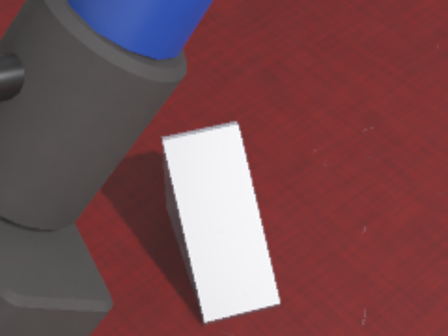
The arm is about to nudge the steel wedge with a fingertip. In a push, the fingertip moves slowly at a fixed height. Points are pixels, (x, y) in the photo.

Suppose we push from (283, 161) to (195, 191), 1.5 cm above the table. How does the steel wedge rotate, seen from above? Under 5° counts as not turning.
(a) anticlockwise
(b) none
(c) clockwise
a
